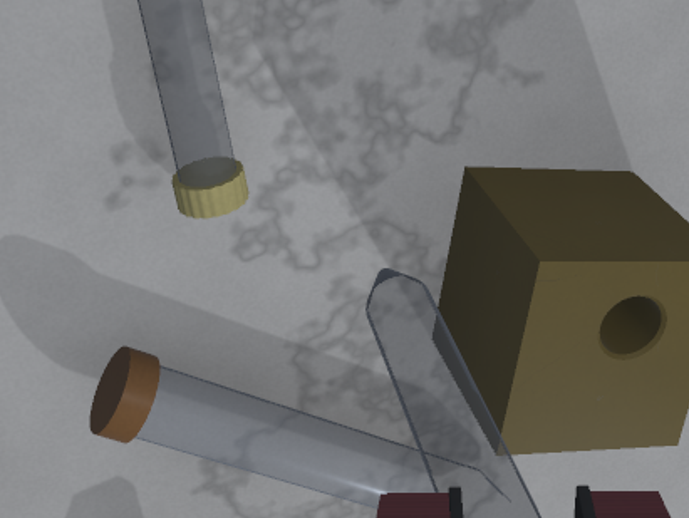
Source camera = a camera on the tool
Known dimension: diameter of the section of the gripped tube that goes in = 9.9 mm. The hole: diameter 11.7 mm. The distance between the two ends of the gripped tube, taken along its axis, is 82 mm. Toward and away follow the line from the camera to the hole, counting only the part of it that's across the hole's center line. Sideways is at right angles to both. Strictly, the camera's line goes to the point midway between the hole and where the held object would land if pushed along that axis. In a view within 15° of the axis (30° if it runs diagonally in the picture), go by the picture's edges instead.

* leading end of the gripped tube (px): [385, 275]
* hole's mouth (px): [632, 327]
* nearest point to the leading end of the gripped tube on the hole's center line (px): [635, 331]
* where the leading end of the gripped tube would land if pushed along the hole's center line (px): [383, 271]
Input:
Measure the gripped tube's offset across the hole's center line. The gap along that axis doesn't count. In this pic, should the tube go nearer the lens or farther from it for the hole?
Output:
Farther
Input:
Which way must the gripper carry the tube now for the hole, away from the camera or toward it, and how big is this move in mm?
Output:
Away from the camera, 39.0 mm.
